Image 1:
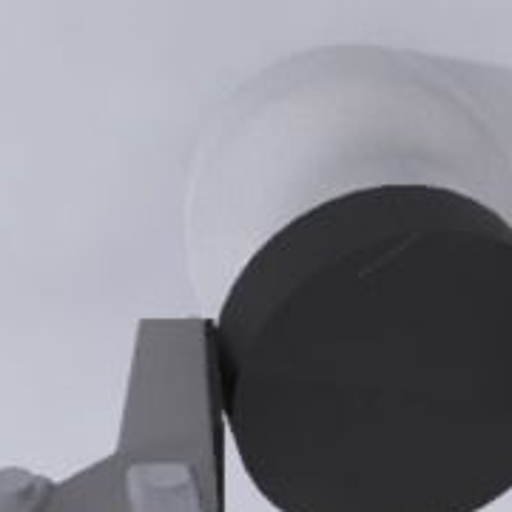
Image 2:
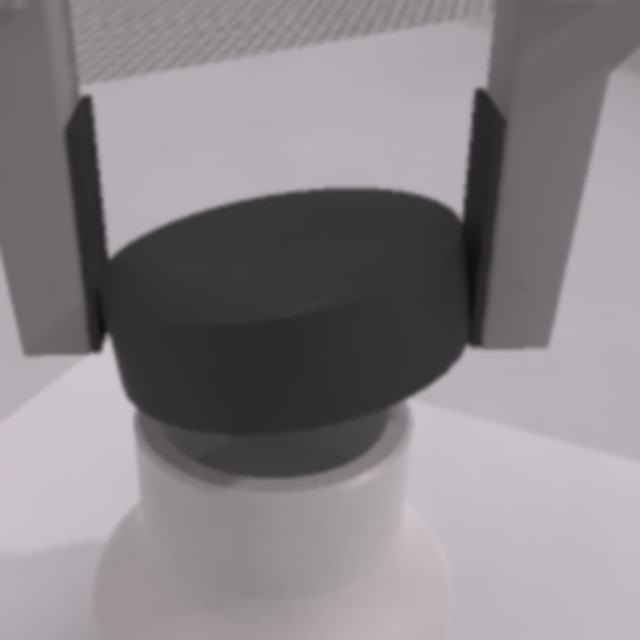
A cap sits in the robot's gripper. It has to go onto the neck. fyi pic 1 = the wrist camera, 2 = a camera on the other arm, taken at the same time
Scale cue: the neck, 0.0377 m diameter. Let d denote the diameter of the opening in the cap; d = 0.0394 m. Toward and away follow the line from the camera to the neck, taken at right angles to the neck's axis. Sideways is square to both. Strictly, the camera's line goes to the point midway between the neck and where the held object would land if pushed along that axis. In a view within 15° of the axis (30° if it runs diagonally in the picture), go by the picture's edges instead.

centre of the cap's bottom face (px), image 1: [378, 341]
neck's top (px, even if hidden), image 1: [384, 321]
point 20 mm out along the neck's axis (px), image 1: [407, 386]
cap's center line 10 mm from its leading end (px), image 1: [401, 380]
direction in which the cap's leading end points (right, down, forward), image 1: [-0.17, -0.54, 0.82]
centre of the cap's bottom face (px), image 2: [292, 347]
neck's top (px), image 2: [273, 408]
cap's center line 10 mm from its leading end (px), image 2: [281, 273]
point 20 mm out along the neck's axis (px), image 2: [273, 273]
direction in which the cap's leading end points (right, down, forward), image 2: [0.16, 0.87, 0.46]
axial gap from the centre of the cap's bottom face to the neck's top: 10.6 mm
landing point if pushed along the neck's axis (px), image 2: [291, 416]
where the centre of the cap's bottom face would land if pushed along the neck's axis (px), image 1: [367, 309]

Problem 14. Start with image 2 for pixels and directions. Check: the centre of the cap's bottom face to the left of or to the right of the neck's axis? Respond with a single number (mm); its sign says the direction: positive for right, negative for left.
+2.5

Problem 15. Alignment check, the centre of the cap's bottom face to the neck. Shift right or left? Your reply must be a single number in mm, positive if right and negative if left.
-2.5

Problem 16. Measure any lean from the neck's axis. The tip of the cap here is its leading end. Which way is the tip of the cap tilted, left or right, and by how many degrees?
Right, 9 degrees

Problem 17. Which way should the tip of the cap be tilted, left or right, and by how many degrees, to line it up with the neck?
Left, 9 degrees

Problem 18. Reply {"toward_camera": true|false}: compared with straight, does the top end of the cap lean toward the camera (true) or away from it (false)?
{"toward_camera": false}

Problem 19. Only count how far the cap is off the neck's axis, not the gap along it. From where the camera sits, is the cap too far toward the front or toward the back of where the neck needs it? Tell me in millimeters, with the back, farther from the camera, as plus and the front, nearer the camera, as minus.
-1.9 mm

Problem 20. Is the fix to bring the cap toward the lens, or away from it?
Away from the lens, 1.9 mm.

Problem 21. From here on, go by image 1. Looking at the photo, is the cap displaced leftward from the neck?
Yes

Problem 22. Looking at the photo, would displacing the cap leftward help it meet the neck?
No

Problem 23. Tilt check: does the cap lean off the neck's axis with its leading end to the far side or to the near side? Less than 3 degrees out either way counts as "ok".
near side

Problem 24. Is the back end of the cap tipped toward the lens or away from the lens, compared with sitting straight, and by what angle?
Away from the lens, 8°
